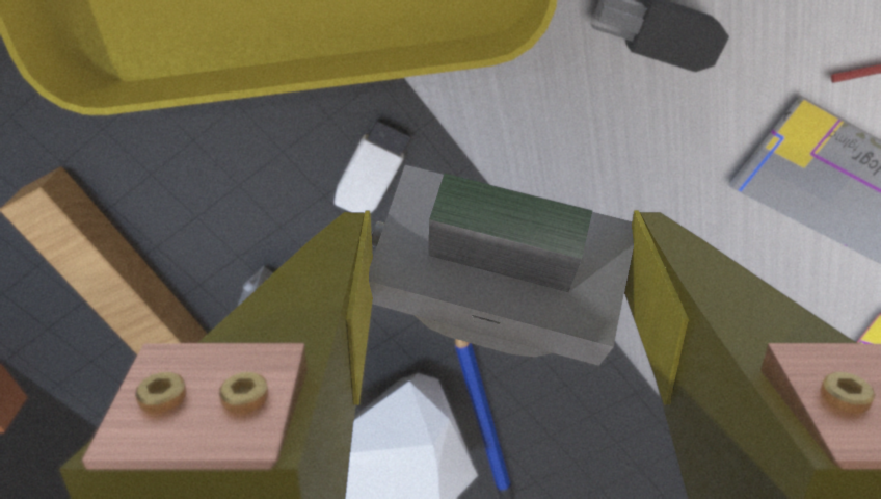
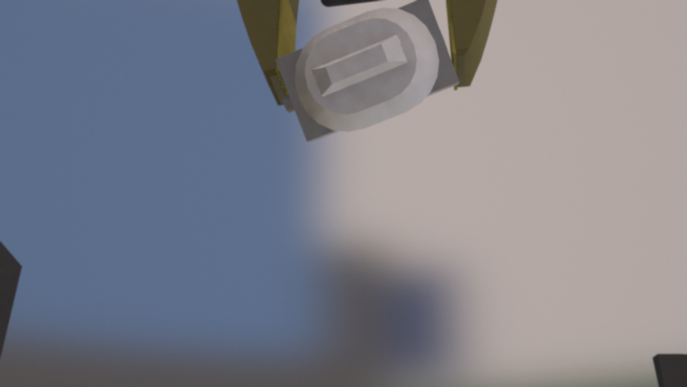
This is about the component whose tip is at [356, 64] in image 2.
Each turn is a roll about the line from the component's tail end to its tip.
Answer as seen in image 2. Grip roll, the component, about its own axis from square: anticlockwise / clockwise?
Anticlockwise

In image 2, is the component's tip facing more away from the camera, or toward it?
Toward
